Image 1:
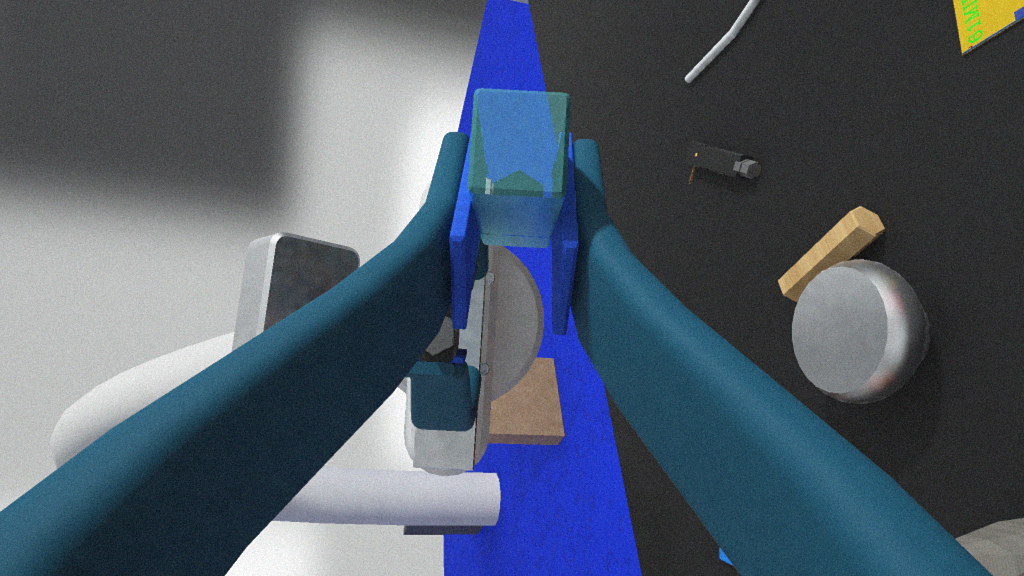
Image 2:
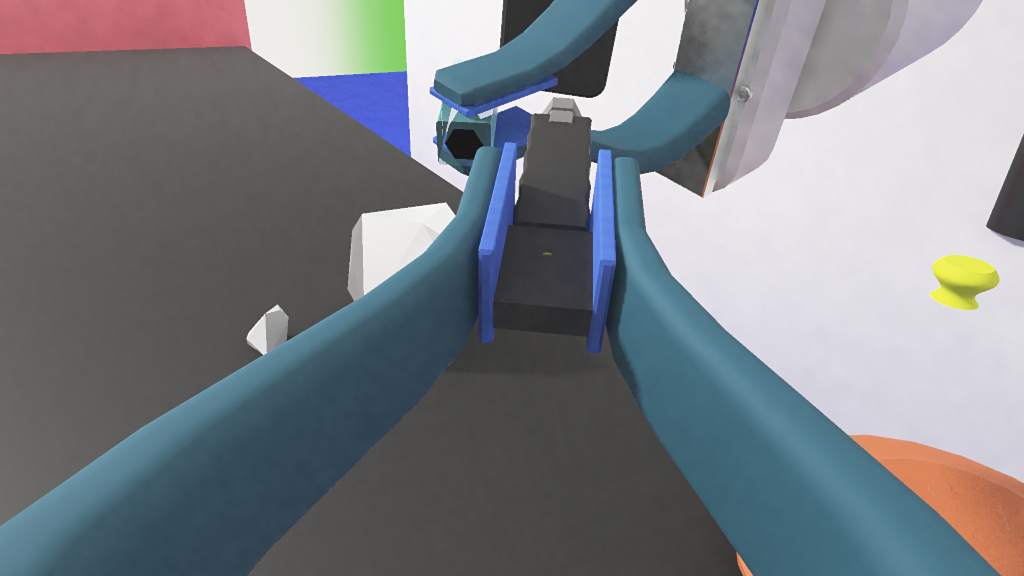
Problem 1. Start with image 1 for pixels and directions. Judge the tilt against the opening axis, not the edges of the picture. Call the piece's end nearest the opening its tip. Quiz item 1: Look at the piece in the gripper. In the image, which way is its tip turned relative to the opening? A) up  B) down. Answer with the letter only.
B
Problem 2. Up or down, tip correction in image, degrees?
Up 4°
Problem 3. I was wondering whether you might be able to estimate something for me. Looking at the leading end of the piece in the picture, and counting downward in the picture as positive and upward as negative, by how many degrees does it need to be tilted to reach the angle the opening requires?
-4°
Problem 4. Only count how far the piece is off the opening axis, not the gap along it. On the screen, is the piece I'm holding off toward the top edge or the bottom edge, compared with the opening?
bottom
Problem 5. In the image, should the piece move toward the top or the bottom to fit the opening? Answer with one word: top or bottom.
top
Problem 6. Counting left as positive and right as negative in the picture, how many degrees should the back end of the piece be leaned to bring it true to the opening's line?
-3°
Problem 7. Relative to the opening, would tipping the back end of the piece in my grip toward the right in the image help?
Yes
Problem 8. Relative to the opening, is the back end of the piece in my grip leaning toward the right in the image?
No
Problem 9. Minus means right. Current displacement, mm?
13 mm
